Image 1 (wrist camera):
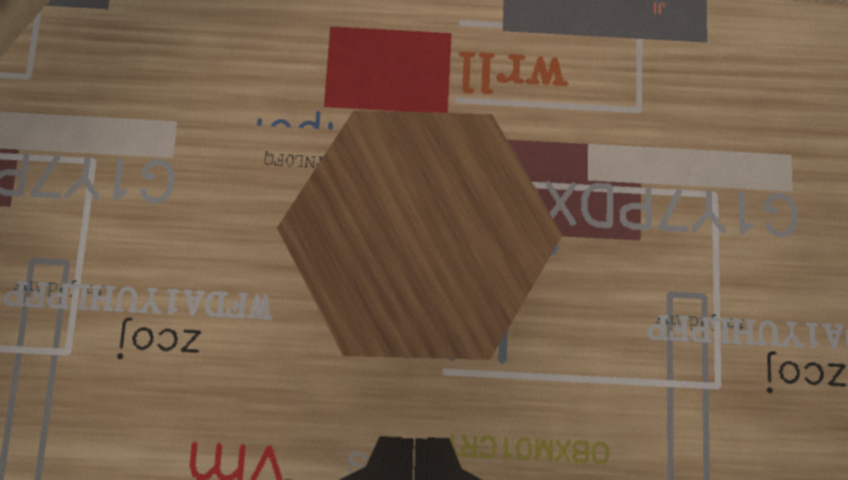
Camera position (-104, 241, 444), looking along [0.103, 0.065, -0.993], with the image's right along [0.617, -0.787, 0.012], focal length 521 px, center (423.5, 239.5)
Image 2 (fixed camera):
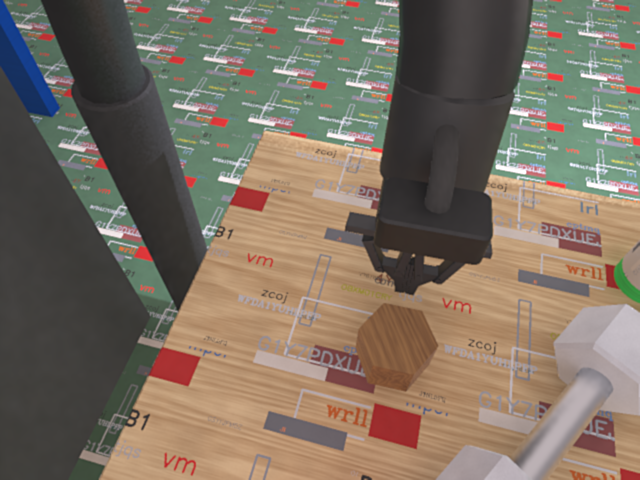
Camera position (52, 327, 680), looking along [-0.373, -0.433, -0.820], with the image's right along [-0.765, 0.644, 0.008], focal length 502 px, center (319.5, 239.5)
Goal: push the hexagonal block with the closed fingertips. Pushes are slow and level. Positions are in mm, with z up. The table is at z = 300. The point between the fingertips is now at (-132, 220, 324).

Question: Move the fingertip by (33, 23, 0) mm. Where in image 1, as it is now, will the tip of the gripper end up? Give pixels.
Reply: (422, 279)

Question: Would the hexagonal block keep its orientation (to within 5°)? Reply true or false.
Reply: true

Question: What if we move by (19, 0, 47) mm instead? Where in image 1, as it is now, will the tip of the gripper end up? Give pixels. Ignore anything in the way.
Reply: (500, 448)

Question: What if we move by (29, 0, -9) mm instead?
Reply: (488, 351)
